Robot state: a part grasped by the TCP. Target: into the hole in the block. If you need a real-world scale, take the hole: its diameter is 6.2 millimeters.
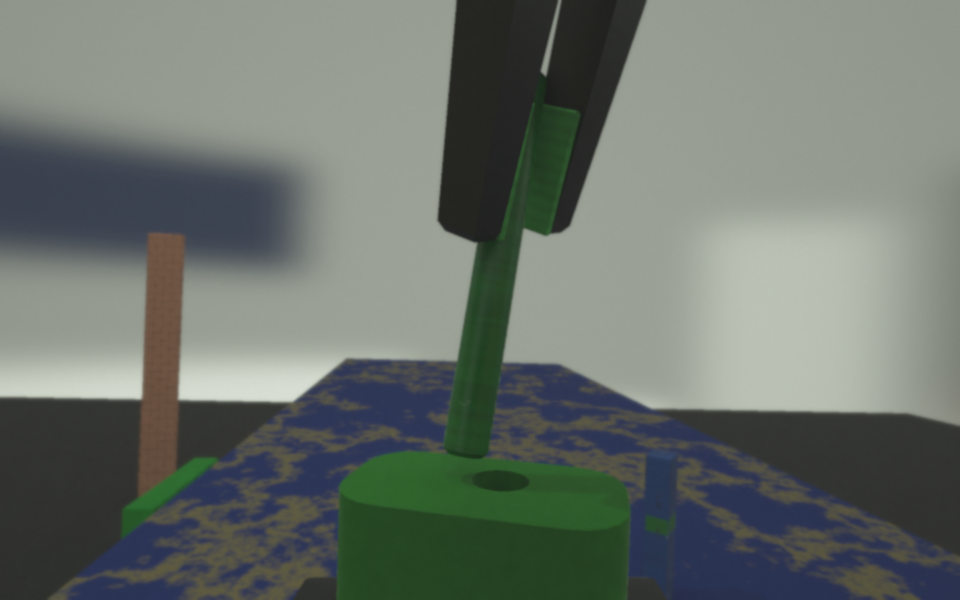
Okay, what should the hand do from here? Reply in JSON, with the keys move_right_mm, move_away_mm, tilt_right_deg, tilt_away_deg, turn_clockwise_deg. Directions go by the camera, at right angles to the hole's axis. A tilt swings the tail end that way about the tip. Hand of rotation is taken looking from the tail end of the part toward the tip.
{"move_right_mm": 3.8, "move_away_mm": -0.2, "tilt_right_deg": -7, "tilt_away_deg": -9, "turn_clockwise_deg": 0}
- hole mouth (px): (500, 480)
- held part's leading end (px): (464, 454)
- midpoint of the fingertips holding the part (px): (508, 232)
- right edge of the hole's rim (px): (529, 481)
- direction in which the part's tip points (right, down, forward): [-0.16, 0.98, -0.12]
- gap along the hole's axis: 0.25 cm
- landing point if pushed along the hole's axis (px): (464, 478)
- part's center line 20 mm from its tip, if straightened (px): (470, 264)
